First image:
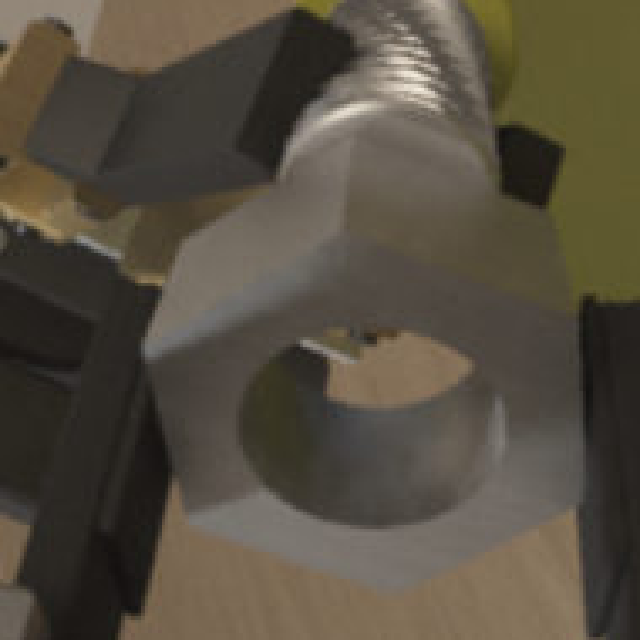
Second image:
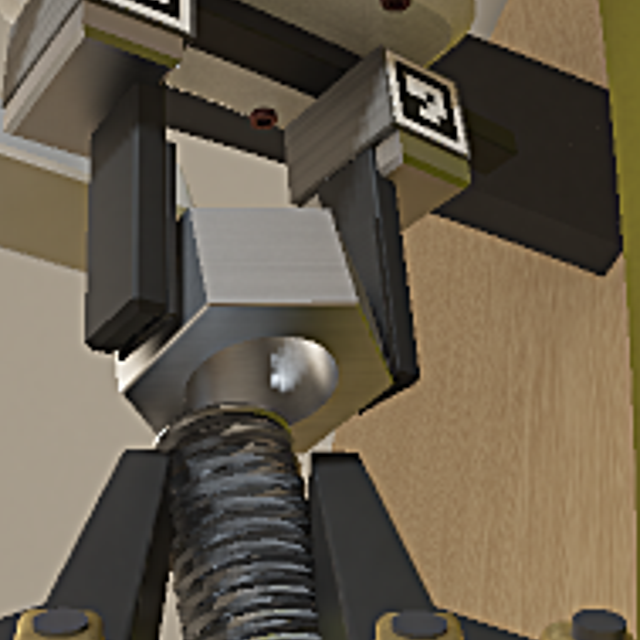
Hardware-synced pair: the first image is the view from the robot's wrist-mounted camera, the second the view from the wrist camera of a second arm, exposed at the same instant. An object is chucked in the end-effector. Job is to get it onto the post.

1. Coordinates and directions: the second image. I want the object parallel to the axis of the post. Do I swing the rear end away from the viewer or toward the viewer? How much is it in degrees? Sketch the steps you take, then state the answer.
Leading end at [261, 388]
10 mm back along its center line: [248, 330]
If it were straight, that would be at [247, 329]
The difference has a component of 1.2 px away from the viewer
At about 4.6 px/mm, that's 1.2 / 4.6 = 0.3 mm
Its rear end leans asin(0.3 / 10) = 2° that way, so its leading end points toward the viewer
Answer: Toward, 2°

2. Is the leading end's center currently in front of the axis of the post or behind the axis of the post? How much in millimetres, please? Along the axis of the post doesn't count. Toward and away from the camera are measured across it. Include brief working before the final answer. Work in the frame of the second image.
The second image: leading end at [261, 388], post at [221, 441]
The first image: leading end at [377, 318], post at [387, 204]
Let g be the gap along the axis, d the offset away from the second image's camera, and s the offset to the right in the second image
s ≈ 6.7 mm
In the second image it looks 5.7 mm out along the axis: 0.84 g - 0.54 d + 0.01 s = 5.7
In the first image it looks 0.0 mm across the axis (right is positive): 0.58 d + 0.81 s = 0.0
Solving: g = 0.7 mm, d = -9.4 mm
Answer: In front, 9.4 mm
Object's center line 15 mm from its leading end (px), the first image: [371, 419]
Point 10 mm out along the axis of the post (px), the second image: [209, 383]
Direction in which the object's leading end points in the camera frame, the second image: [0.19, 0.84, -0.51]
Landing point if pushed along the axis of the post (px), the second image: [262, 392]
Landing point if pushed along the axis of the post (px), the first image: [377, 314]

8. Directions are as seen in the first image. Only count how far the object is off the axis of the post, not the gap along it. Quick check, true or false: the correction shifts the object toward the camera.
True
